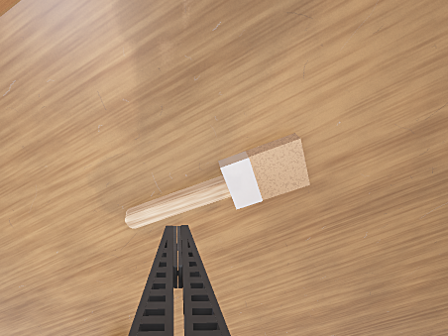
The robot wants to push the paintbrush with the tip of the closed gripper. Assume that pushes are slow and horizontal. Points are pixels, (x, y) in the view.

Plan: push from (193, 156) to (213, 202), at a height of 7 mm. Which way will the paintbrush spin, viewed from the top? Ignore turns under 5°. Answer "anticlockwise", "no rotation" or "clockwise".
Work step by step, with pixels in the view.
In the view, it goes mostly down.
The center of mass is at (228, 185).
The push's line passes left of the center of mass.
Pushing down, left of the center of mass, turns it counterclockwise.
Answer: anticlockwise
